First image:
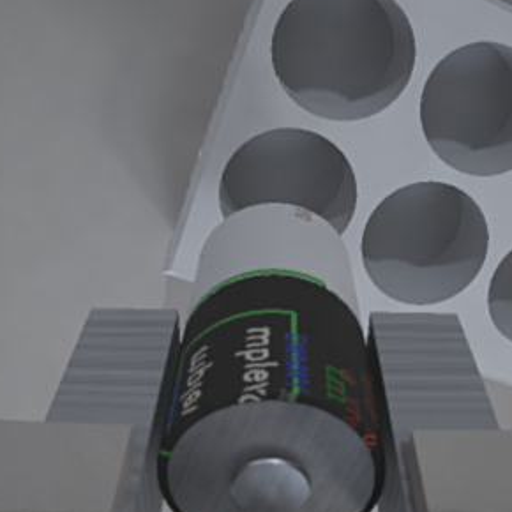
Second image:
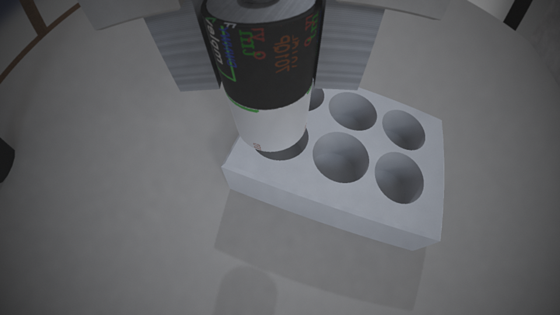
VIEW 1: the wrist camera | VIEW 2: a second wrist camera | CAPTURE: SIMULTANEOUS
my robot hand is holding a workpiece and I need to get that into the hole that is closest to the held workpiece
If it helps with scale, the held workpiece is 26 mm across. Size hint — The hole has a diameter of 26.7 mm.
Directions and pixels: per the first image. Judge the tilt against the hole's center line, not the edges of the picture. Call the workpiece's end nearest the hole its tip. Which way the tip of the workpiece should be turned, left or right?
It should be turned to the left.
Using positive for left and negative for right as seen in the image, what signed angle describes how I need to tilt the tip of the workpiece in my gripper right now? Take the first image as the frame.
3.2°
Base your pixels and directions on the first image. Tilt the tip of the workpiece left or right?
Left
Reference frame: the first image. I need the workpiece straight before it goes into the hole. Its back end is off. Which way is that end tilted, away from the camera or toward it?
Away from the camera.
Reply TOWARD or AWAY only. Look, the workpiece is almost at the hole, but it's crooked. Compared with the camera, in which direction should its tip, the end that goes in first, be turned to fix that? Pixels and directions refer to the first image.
AWAY
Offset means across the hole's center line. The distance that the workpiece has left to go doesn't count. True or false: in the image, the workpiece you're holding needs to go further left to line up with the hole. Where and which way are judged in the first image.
False
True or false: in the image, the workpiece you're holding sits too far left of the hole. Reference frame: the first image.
True
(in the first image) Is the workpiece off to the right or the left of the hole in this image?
The left
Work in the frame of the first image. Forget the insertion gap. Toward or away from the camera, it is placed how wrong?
Too far away from the camera
